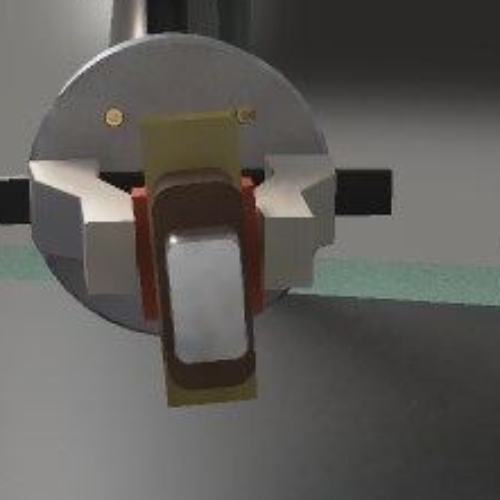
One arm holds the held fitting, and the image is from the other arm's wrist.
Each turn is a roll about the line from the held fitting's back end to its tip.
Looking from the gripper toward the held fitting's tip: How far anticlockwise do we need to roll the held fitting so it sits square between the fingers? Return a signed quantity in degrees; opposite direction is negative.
4.4

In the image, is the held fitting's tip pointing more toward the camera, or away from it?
toward
